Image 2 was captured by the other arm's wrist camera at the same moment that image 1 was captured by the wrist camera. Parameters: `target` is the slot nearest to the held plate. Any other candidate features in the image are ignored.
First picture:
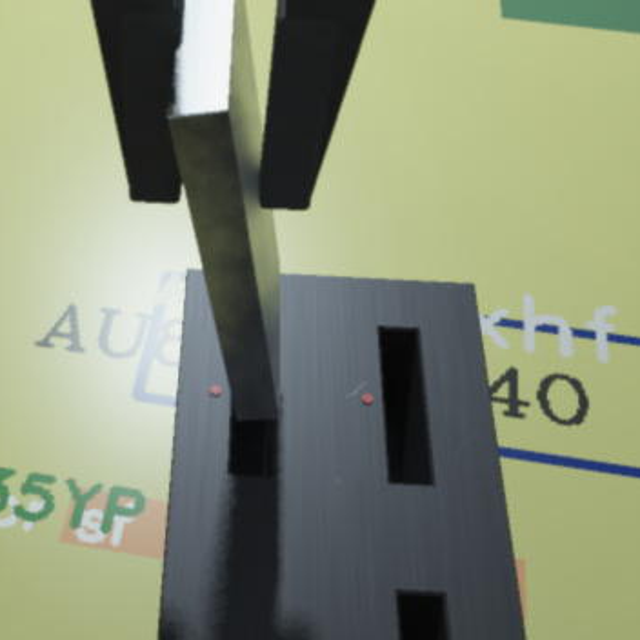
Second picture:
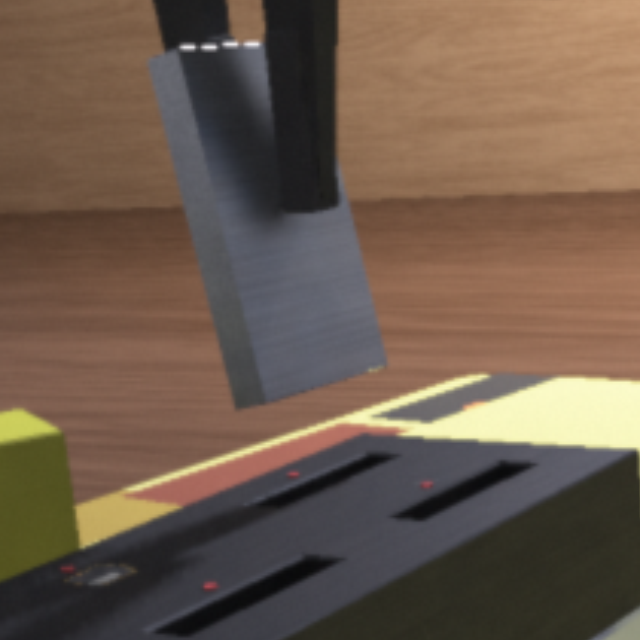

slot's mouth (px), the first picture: (253, 393)
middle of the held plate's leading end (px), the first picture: (259, 339)
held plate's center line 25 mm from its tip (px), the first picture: (241, 231)
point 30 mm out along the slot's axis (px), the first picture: (266, 284)
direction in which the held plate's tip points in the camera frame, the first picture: [0.18, 0.56, 0.81]
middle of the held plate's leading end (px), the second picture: (314, 387)
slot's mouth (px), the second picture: (325, 478)
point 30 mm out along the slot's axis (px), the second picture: (305, 307)
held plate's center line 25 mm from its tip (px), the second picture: (279, 244)
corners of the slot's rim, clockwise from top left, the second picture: (244, 504), (366, 452), (399, 454), (279, 507)
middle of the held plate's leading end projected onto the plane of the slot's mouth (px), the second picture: (325, 478)
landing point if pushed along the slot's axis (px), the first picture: (253, 393)
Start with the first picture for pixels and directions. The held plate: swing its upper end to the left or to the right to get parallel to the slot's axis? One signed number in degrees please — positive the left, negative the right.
-11
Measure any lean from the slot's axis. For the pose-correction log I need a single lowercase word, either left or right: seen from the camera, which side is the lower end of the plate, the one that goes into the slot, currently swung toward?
right
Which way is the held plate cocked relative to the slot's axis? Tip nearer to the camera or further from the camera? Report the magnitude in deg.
1° nearer
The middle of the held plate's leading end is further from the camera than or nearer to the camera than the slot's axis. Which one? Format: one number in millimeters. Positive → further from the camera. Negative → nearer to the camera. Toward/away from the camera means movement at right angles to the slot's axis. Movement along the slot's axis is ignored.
0
